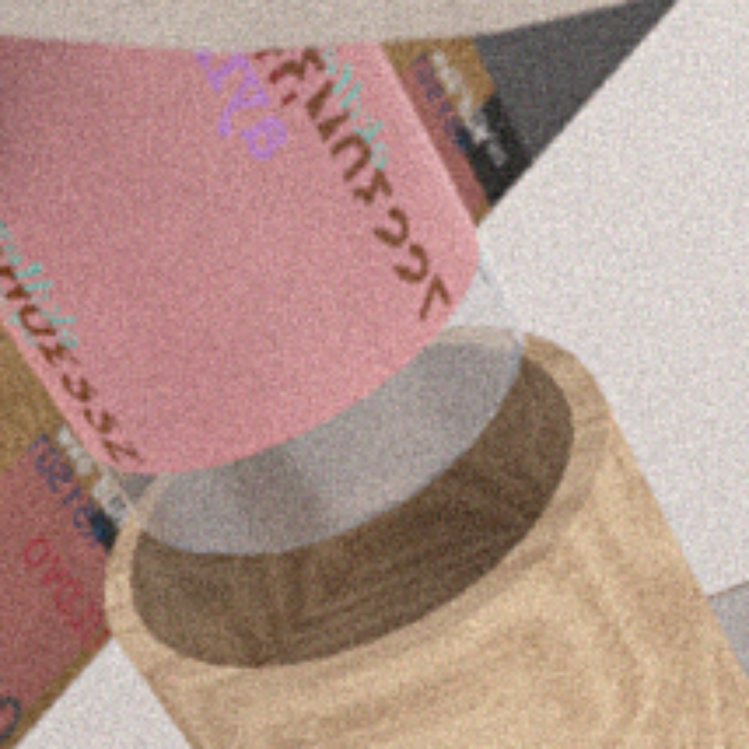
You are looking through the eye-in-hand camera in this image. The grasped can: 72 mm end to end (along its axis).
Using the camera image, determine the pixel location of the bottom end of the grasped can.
[323, 420]
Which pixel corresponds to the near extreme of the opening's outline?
[412, 624]
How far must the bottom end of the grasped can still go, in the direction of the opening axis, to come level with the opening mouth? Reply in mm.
6.5 mm
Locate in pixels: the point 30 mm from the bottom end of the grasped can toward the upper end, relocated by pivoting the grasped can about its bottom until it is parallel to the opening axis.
[158, 141]
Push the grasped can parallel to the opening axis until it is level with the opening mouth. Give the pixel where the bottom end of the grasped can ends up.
[356, 475]
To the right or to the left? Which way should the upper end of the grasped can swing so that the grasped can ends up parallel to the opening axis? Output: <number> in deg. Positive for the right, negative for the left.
0
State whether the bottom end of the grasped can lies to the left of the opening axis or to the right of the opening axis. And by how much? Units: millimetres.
right, 2.3 mm
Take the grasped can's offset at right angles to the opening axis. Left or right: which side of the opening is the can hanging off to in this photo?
right
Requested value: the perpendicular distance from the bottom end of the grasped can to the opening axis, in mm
2.3 mm
